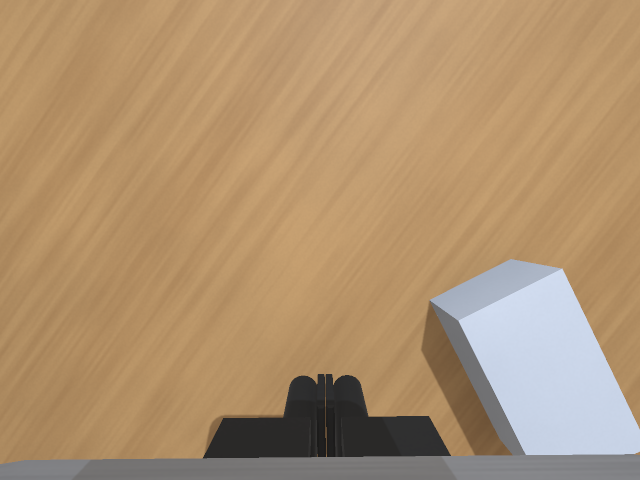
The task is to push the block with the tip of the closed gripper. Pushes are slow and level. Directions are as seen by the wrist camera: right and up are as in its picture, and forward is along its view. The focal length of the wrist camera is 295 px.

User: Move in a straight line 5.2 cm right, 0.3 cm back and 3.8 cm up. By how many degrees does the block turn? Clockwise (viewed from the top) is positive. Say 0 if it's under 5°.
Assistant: 45

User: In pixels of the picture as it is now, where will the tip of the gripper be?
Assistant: (502, 274)

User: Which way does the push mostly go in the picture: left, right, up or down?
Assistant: right

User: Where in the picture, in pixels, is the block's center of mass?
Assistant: (526, 365)

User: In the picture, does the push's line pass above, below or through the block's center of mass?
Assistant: Above it
